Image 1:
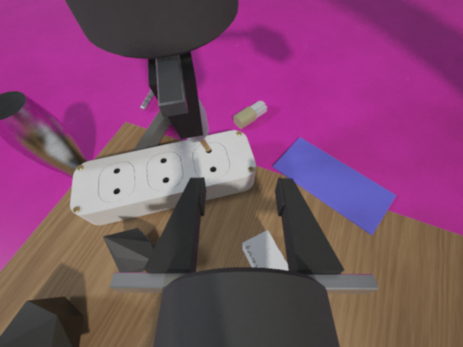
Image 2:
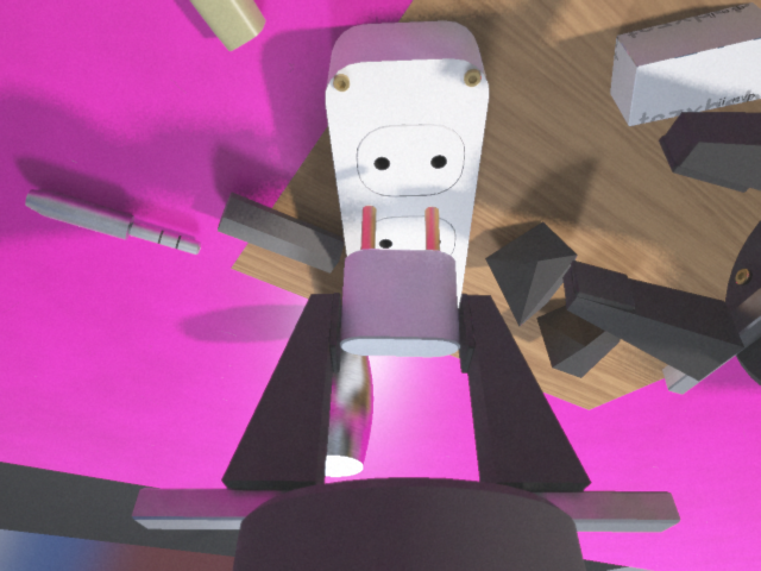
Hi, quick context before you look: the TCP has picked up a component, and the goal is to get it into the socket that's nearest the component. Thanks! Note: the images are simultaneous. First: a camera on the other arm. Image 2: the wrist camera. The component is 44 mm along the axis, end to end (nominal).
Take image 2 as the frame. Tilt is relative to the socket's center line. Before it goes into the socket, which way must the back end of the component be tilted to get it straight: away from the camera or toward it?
The back end must be tilted 14° toward the camera.

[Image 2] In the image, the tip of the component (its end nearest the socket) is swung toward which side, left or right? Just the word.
right

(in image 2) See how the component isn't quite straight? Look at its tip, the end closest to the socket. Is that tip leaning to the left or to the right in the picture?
Right

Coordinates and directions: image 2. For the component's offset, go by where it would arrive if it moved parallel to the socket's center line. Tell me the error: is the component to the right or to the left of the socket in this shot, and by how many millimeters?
To the left, 3.7 millimeters

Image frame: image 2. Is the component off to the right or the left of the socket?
It's off to the left.

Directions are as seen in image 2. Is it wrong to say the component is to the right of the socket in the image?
Yes

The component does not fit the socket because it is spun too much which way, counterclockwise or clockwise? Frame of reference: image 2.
clockwise

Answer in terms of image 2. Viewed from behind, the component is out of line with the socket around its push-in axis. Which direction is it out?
Clockwise
